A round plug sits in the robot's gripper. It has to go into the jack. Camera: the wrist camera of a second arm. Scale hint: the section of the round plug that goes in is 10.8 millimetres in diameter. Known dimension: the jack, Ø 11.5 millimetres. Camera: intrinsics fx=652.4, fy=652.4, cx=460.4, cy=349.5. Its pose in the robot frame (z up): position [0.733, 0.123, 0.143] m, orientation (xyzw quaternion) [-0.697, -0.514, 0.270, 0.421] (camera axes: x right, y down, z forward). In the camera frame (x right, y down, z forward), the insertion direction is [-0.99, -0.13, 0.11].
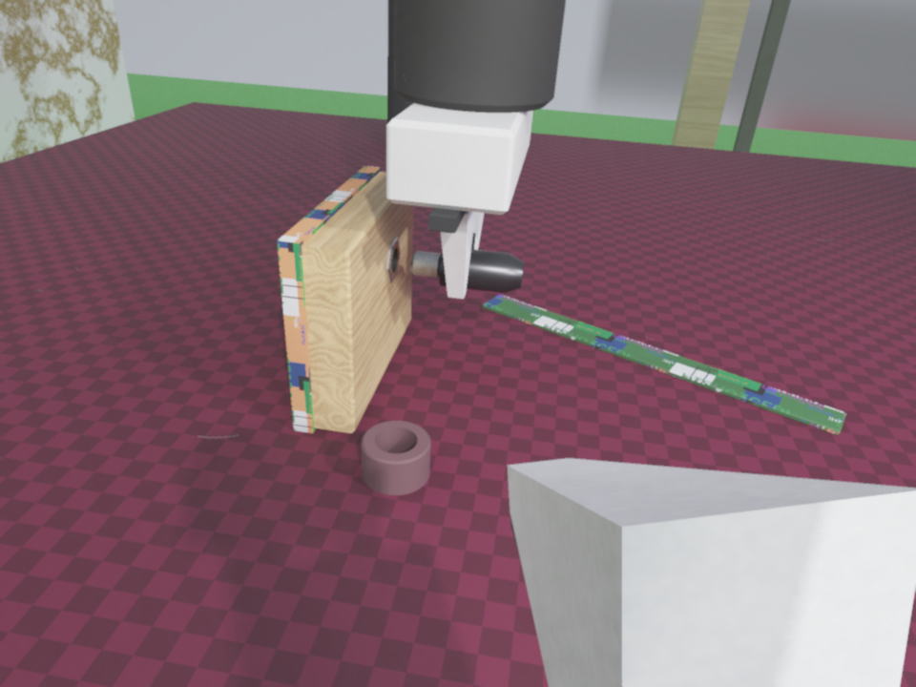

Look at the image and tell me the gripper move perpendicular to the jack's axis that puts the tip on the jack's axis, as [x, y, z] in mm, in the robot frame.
[0.0, 0.0, 0.1]

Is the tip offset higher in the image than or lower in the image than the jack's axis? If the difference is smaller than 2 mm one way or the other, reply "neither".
neither

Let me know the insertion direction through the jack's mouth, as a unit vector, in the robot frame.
[-0.47, -0.88, 0.00]
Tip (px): (412,262)
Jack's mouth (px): (395,260)
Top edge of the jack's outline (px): (396,247)
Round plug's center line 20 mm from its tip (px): (456,267)
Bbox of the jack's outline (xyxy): [391, 247, 398, 273]
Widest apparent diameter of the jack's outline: 26 px
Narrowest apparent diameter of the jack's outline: 6 px
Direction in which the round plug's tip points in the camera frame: [-0.99, -0.13, 0.11]
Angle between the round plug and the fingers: 90°
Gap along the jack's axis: 8 mm
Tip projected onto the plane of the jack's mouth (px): (395,260)
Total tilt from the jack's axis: 0°
